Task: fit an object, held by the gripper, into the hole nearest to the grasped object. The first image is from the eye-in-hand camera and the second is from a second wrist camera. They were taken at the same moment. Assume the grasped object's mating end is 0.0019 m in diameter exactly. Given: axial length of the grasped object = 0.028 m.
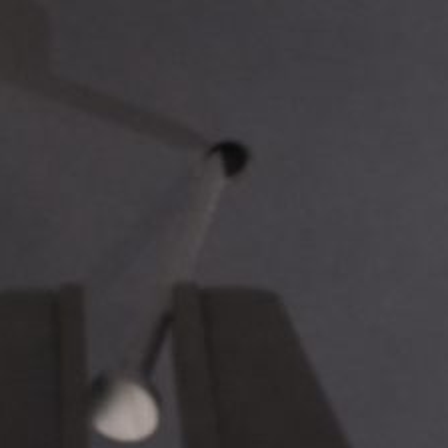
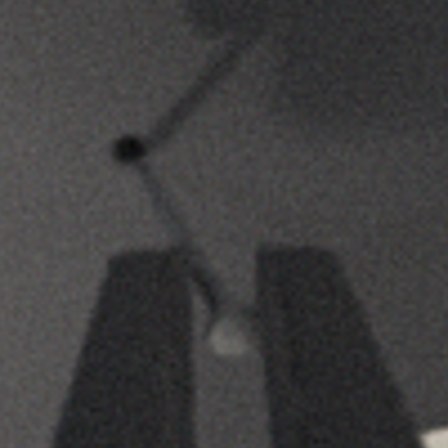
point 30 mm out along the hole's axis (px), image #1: [284, 441]
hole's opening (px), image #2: [129, 152]

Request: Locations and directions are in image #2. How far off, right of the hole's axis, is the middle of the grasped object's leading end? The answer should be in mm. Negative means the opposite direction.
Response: 0.8
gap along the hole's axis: 0.2 mm
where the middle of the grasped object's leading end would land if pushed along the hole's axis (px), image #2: [137, 160]
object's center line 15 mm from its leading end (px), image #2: [185, 243]

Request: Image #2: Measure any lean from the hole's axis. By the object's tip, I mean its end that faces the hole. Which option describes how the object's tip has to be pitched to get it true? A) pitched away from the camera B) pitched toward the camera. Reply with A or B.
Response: B

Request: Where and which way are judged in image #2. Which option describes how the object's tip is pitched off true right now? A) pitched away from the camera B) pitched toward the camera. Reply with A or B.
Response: A
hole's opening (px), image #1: [228, 163]
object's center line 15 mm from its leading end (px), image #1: [172, 274]

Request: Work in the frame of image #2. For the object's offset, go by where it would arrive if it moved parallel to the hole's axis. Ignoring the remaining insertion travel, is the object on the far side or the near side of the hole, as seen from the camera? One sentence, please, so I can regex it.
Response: It is on the far side.

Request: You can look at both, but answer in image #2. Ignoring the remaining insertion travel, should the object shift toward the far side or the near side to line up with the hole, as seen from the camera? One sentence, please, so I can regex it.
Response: It should shift toward the near side.

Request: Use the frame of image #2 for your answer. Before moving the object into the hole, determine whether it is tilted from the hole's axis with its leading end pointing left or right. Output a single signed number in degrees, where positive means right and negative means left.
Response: -16.3

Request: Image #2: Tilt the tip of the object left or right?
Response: Right
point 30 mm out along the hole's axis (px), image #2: [119, 360]
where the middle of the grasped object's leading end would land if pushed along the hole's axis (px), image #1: [218, 151]
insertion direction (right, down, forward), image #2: [-0.01, -0.43, 0.90]
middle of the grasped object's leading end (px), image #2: [137, 161]
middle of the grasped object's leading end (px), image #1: [219, 152]

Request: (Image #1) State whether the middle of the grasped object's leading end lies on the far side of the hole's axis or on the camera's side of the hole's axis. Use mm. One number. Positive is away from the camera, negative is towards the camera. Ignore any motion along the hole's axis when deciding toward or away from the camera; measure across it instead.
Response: -1.1

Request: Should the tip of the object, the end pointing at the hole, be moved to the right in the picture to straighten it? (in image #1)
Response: No

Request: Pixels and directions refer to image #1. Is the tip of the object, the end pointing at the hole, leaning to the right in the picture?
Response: Yes
